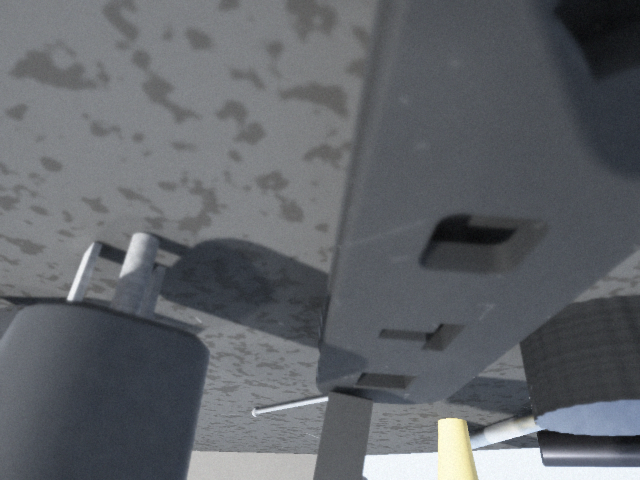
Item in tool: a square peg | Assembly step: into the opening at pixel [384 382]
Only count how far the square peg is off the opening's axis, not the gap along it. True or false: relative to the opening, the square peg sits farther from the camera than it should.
True
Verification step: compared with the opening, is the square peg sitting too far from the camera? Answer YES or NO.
YES
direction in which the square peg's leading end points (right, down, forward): [0.20, -0.88, 0.43]
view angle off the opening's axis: 75 degrees
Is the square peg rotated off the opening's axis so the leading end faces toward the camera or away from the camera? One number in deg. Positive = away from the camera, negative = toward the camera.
-6
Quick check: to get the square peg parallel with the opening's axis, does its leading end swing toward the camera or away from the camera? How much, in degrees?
away, 6 degrees
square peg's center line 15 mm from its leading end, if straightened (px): (349, 464)
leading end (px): (350, 397)
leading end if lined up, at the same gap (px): (385, 388)
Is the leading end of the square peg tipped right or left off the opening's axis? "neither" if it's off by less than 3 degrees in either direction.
right
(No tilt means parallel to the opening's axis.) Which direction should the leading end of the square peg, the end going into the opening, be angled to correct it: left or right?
left
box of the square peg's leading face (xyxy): [330, 390, 371, 403]
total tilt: 11 degrees
